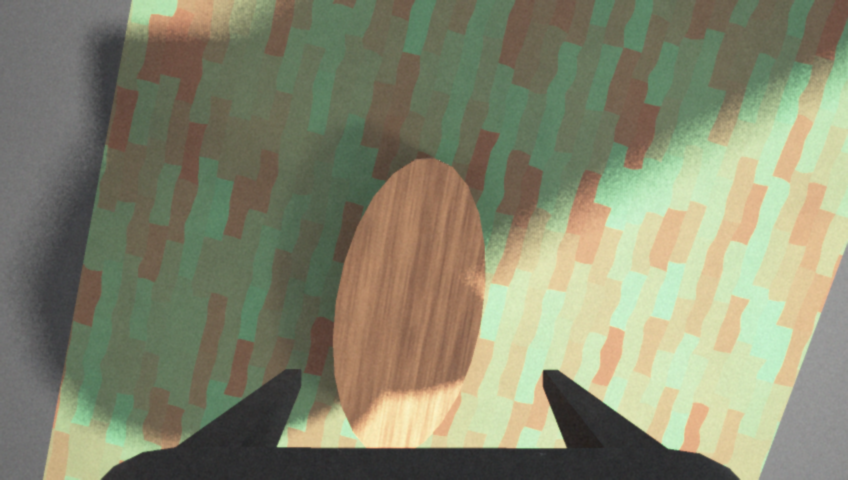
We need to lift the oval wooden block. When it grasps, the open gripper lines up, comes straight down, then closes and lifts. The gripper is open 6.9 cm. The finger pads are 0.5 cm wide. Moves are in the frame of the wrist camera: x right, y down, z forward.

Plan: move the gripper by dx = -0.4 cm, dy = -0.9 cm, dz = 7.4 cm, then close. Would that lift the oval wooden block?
Yes.

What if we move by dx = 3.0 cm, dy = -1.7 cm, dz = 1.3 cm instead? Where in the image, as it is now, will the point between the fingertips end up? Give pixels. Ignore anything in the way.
(518, 310)

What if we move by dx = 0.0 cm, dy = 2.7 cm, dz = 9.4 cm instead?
(422, 389)

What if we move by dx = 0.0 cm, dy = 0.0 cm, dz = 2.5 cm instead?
(422, 358)

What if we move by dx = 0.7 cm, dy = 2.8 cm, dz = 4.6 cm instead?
(441, 424)
